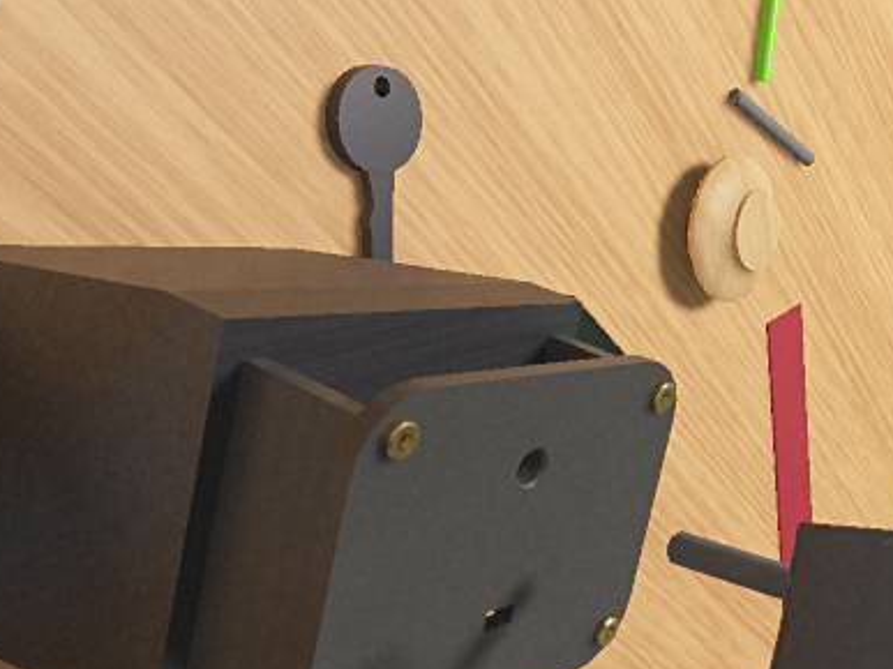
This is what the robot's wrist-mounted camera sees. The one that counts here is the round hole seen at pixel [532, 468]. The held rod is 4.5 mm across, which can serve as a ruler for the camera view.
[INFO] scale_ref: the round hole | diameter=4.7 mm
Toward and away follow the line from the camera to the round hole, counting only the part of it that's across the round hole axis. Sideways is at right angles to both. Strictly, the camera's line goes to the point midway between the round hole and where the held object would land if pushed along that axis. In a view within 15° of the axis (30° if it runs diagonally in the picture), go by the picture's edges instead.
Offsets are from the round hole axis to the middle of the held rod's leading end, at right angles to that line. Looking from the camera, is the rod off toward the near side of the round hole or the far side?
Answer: Far side

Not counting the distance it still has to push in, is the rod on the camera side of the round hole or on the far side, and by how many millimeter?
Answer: On the far side, 15.9 mm.

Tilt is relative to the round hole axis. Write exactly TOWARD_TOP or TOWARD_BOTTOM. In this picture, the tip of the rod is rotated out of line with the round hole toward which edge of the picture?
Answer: TOWARD_BOTTOM

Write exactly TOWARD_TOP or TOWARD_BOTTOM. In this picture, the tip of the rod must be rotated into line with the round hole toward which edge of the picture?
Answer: TOWARD_TOP

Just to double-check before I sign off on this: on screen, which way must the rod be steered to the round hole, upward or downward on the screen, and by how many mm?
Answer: Upward, 1.1 mm

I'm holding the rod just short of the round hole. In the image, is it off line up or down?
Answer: down
